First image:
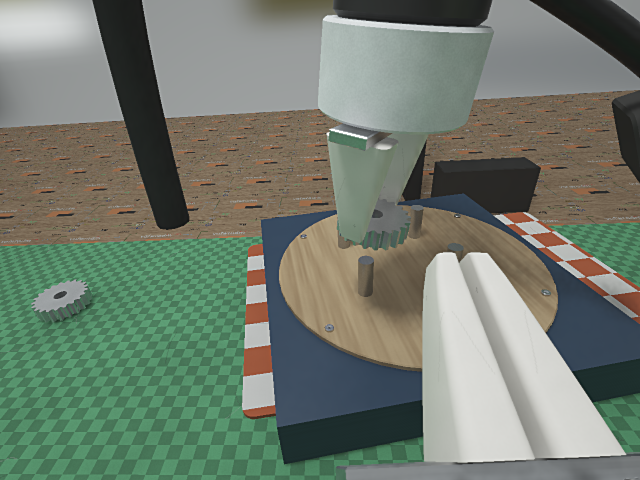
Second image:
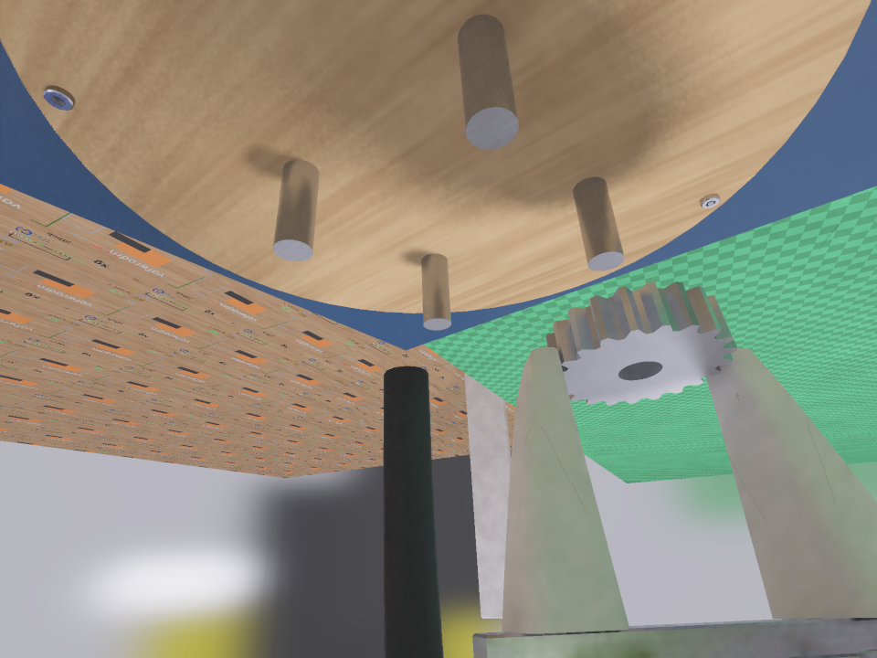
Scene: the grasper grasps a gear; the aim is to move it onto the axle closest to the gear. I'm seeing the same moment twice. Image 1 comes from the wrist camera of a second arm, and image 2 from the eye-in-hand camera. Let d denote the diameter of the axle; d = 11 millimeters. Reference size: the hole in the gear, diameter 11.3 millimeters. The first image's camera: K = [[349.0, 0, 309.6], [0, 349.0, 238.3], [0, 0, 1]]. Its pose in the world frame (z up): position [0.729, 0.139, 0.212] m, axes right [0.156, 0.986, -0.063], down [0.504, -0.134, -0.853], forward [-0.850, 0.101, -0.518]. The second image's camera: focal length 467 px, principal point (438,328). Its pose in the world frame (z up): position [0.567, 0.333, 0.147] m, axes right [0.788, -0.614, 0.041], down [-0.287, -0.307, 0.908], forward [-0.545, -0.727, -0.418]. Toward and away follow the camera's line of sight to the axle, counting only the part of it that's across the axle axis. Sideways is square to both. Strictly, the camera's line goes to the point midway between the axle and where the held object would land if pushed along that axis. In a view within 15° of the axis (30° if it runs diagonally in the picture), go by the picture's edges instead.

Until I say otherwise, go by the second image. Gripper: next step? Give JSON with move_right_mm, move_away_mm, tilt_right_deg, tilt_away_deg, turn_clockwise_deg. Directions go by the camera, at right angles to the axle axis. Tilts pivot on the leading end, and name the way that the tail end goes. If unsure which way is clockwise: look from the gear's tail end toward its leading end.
{"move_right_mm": -1.7, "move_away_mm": 2.9, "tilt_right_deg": -3, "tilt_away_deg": 7, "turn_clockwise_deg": 0}
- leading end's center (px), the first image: (371,229)
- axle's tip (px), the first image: (366,260)
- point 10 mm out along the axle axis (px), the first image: (366,248)
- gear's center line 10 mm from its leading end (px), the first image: (373,216)
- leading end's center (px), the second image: (628,331)
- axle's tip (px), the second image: (606,261)
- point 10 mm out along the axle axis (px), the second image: (612,289)
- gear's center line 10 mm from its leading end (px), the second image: (637,363)
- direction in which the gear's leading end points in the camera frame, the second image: [-0.04, -0.85, 0.53]
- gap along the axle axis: 26 mm
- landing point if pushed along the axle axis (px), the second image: (610,255)
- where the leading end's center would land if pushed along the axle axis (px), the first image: (370,261)
